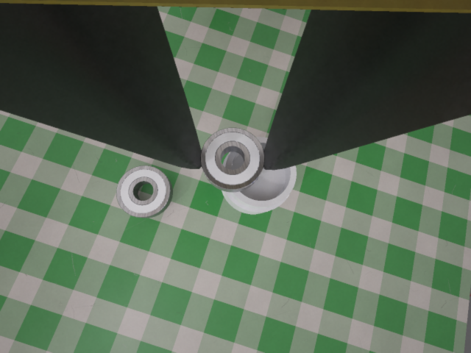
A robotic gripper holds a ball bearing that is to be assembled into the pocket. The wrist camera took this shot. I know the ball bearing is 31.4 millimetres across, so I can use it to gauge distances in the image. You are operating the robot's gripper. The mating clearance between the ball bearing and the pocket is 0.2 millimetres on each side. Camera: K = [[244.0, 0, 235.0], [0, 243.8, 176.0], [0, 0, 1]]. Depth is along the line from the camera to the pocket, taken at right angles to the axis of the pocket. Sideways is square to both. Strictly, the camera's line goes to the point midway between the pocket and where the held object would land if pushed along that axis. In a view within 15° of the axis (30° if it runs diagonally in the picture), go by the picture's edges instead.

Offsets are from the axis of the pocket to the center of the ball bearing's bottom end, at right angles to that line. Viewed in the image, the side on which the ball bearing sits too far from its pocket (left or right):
Left

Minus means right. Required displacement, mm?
-15 mm

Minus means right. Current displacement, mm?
15 mm
